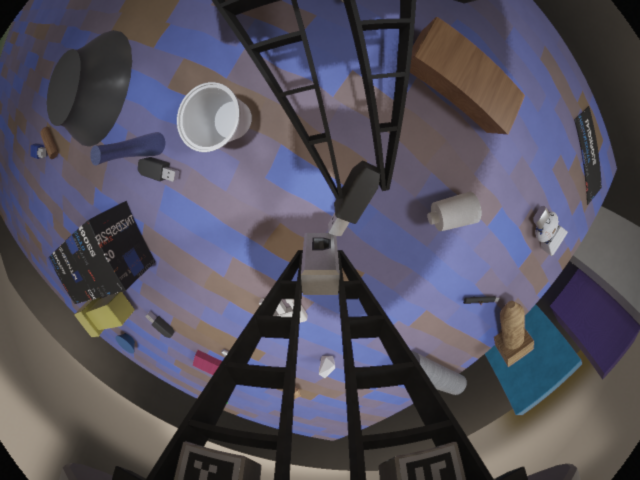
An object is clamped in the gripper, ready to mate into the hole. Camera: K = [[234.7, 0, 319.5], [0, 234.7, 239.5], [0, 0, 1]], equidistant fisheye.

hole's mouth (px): [321, 243]
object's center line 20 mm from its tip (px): [351, 200]
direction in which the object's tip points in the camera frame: [-0.39, 0.71, 0.58]
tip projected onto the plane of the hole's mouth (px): [334, 233]
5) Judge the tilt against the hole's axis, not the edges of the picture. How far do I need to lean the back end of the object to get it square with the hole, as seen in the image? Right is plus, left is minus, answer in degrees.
-23°
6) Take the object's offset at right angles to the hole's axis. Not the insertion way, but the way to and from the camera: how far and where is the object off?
9.0 mm too far from the camera
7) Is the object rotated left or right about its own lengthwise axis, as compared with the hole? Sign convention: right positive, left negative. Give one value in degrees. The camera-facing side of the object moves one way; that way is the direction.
0
